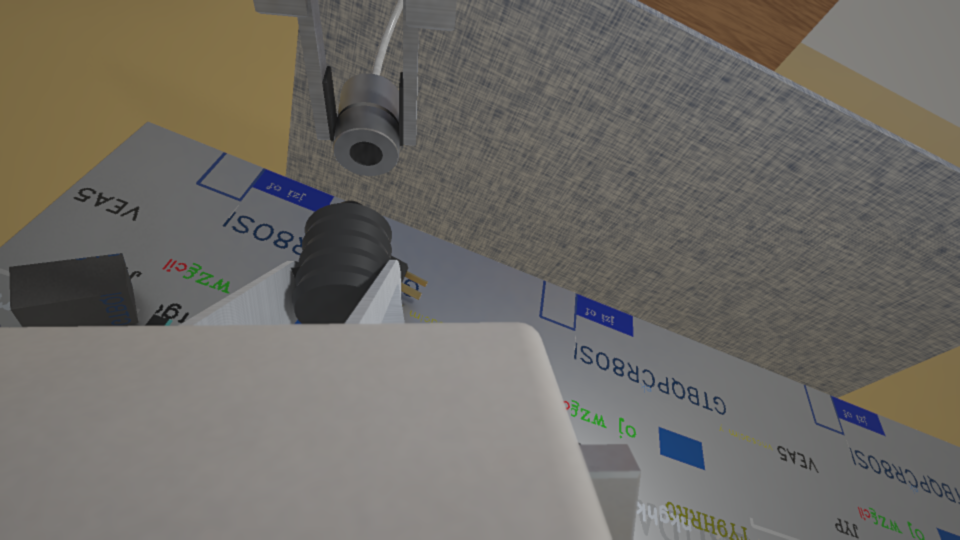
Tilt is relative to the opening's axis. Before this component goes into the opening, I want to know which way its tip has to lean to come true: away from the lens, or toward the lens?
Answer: Toward the lens

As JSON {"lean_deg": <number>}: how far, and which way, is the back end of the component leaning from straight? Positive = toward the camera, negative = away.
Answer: {"lean_deg": 9}

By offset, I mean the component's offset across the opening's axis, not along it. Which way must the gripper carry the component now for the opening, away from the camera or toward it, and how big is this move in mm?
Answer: Toward the camera, 5.2 mm.

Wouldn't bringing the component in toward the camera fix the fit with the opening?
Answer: Yes

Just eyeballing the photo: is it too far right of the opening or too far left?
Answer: It's too far left.
